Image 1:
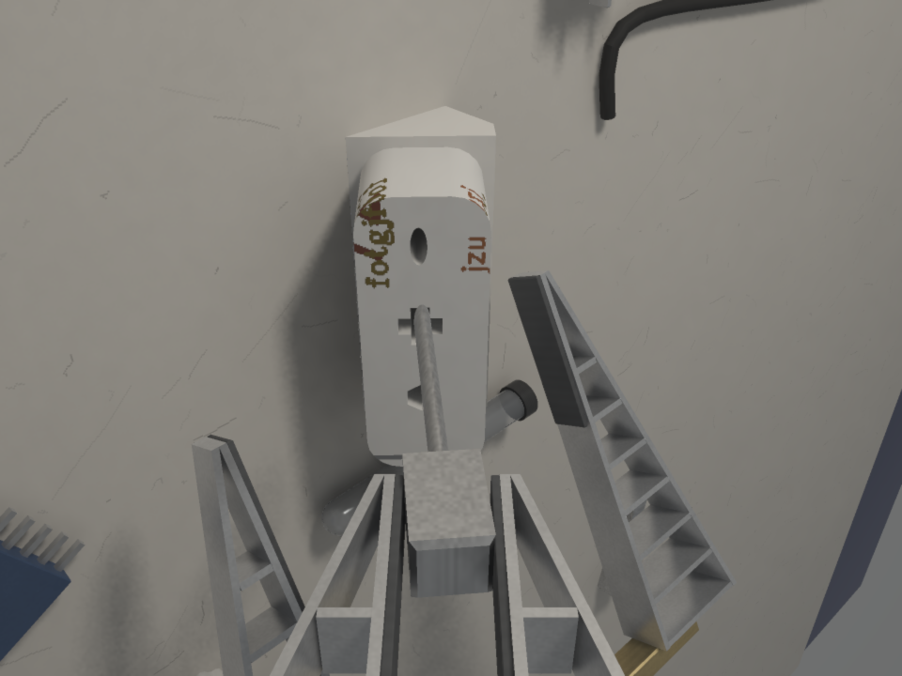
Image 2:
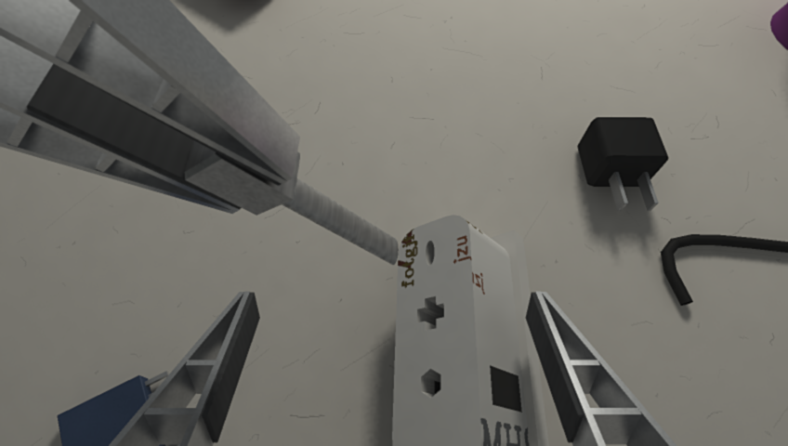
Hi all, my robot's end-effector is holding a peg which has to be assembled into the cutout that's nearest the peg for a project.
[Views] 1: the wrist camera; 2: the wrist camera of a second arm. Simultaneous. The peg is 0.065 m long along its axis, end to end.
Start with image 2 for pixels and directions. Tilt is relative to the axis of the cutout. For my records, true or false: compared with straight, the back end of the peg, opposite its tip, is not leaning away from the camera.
True
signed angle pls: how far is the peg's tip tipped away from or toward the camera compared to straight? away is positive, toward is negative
+4°
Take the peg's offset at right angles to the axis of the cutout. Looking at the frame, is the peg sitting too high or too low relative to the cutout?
Too low
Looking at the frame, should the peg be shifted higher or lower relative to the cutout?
Higher
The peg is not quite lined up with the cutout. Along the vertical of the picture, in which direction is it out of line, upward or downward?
Downward
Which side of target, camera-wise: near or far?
Near.
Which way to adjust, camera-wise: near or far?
Far.
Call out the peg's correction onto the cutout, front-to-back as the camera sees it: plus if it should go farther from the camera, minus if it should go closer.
+5 mm
